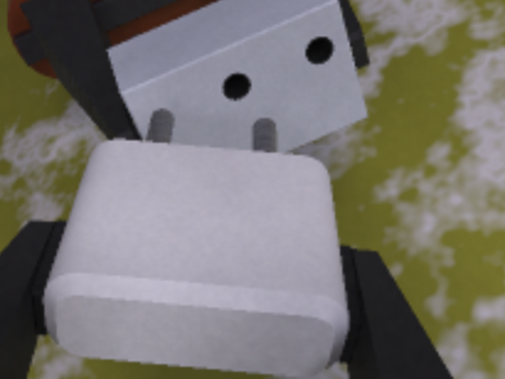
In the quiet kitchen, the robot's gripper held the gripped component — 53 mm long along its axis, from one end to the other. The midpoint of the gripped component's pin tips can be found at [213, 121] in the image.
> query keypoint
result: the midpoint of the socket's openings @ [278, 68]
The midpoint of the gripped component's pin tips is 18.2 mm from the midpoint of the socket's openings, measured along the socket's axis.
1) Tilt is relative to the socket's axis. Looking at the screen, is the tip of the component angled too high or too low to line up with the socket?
Too high

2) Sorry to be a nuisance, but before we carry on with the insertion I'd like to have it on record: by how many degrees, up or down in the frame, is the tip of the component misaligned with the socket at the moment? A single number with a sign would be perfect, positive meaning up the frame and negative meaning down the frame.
+5°

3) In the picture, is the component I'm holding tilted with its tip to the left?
No

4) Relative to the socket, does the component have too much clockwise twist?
Yes.

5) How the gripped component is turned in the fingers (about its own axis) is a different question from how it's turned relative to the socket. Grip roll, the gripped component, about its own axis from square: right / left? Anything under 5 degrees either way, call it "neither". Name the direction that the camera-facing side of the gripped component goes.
neither

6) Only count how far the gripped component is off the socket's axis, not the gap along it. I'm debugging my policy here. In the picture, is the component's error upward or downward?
Downward

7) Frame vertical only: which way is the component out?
Toward the bottom

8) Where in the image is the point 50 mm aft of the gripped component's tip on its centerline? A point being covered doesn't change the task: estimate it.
[194, 320]

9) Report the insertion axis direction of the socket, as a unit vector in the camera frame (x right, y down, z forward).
[-0.21, -0.51, 0.83]

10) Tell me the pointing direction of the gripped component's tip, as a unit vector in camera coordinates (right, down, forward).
[0.07, -0.59, 0.81]

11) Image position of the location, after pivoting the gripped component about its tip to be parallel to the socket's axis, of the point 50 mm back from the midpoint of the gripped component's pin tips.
[302, 291]

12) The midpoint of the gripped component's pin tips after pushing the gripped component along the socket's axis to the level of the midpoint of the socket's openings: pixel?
[193, 83]
